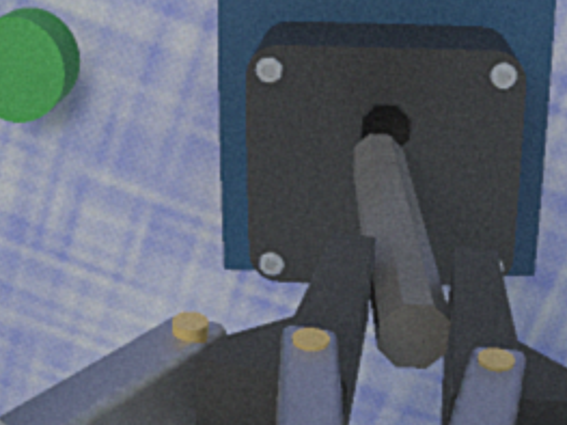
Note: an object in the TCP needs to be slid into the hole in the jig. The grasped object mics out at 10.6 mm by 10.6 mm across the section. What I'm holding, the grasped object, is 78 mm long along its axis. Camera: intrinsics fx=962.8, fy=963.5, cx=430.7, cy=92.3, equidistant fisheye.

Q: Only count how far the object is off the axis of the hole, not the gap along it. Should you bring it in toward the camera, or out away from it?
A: In toward the camera
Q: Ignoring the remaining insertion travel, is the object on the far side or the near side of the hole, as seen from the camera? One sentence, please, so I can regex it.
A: It is on the far side.
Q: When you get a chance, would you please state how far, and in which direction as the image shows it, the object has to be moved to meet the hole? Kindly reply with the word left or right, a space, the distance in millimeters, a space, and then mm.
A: right 1.9 mm
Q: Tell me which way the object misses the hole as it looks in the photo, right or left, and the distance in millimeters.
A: Left, 1.9 millimeters
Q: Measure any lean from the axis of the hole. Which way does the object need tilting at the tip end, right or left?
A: Right
